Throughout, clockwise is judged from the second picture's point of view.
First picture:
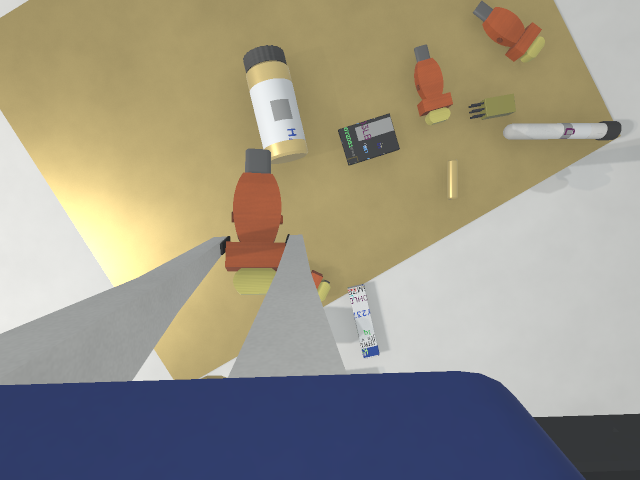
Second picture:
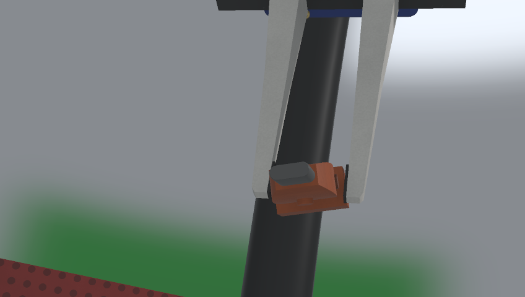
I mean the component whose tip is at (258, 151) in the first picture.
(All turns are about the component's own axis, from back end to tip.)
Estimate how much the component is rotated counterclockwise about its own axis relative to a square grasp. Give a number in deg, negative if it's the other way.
+10
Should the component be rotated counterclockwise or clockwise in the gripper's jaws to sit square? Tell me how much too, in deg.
10° clockwise
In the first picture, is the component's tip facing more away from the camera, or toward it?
away
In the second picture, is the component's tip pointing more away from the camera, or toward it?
toward
